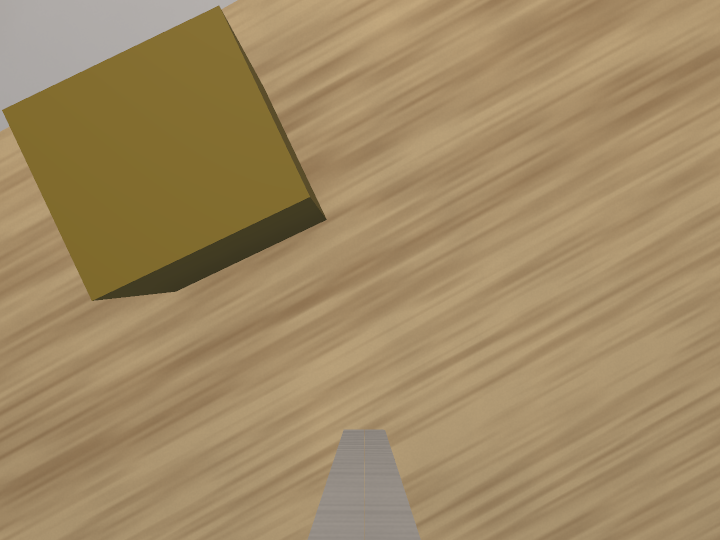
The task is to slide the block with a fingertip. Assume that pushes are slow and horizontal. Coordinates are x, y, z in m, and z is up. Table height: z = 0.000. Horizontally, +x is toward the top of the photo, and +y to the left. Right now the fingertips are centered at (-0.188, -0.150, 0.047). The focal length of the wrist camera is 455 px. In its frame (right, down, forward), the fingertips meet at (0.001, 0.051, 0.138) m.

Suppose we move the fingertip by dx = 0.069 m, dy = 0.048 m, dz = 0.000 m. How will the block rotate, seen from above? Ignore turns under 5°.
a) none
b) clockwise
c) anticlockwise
a
